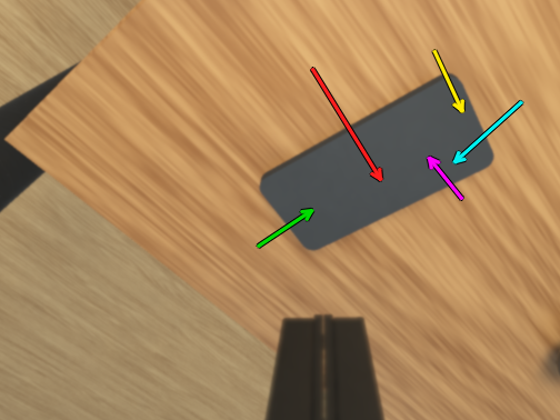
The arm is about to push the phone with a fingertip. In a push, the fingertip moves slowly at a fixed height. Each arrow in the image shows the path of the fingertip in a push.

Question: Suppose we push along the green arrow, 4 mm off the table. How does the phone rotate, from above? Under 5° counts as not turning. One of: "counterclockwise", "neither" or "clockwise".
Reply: neither
